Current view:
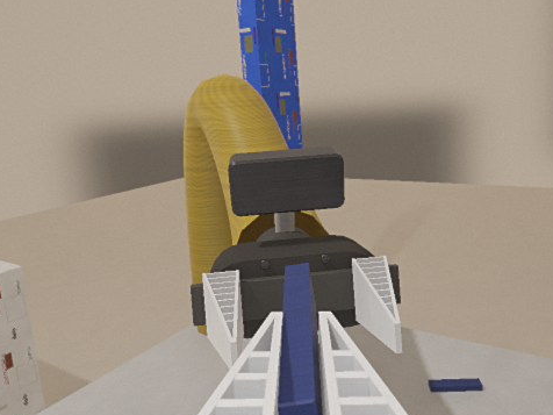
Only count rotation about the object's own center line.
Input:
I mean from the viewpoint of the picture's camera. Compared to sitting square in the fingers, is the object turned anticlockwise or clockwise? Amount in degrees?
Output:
anticlockwise, 9°
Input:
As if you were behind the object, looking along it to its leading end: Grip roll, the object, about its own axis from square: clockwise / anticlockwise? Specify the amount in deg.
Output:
anticlockwise, 9°
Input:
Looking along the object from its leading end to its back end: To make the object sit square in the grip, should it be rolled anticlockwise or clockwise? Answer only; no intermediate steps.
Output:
anticlockwise
